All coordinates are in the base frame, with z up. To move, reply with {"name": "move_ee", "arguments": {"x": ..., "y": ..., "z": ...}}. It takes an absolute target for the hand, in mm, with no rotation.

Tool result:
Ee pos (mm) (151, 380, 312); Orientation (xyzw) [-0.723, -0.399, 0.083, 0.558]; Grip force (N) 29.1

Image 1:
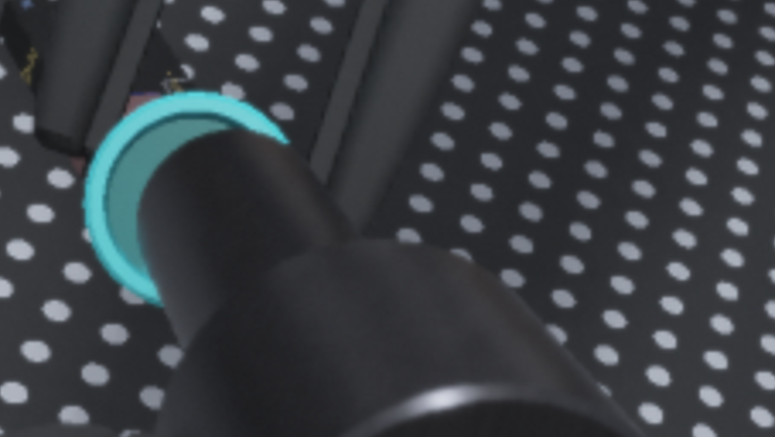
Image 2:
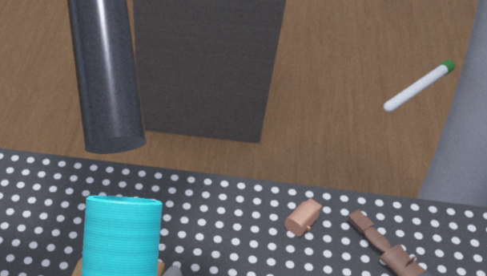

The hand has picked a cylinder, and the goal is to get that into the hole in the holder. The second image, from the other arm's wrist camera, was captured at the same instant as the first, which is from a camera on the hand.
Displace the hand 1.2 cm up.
{"name": "move_ee", "arguments": {"x": 151, "y": 380, "z": 324}}
